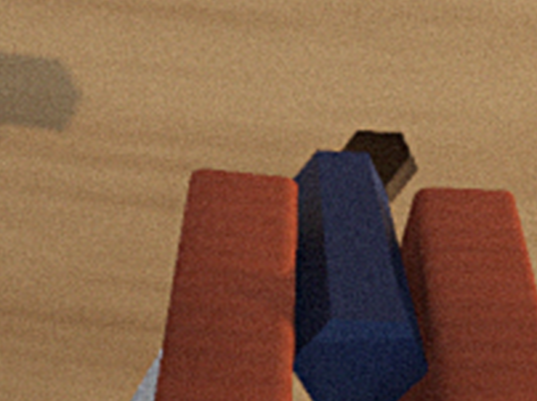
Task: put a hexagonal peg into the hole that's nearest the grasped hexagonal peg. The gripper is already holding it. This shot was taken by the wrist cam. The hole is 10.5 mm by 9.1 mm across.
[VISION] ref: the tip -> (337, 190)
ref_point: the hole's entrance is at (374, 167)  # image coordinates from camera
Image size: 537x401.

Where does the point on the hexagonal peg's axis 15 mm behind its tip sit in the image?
(348, 279)
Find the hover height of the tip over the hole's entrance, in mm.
15.6
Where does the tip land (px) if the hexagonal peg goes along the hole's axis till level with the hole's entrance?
(318, 127)
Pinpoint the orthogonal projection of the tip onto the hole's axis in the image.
(402, 233)
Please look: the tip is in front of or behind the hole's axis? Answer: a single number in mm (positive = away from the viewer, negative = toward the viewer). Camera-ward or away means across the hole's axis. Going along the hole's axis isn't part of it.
-7.0
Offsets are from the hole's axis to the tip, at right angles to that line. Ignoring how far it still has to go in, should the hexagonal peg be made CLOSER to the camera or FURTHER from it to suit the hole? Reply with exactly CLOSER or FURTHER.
FURTHER
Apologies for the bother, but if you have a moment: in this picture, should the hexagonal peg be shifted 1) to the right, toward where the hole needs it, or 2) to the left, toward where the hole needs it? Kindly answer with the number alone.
1
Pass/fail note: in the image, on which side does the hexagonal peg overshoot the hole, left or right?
Left
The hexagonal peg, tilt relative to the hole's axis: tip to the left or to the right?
right
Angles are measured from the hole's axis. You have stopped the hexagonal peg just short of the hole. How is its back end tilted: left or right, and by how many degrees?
Left, 4°
